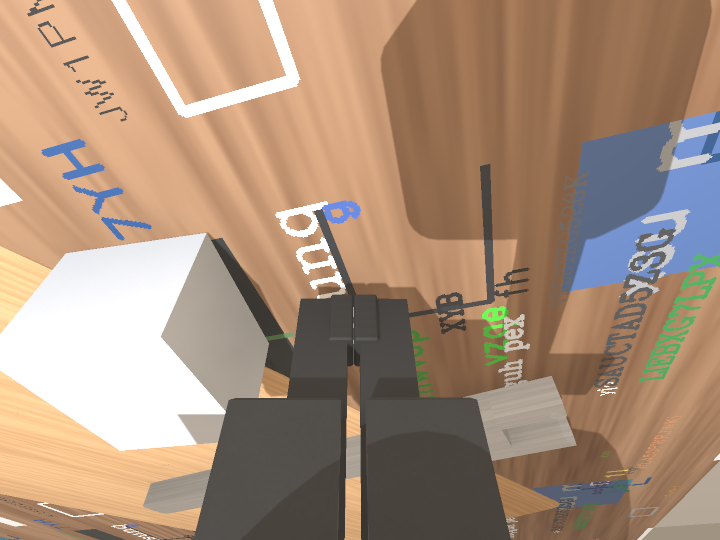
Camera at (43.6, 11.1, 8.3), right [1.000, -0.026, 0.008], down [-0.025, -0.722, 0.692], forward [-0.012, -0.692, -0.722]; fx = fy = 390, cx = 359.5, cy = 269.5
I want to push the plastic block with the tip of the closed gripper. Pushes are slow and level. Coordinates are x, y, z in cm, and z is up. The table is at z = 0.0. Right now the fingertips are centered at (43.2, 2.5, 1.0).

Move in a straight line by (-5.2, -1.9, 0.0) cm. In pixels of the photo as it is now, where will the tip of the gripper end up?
(195, 350)

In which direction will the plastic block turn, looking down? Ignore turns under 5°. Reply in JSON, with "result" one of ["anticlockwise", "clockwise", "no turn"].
{"result": "clockwise"}

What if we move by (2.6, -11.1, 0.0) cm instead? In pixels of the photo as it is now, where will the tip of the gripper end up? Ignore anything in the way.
(415, 457)
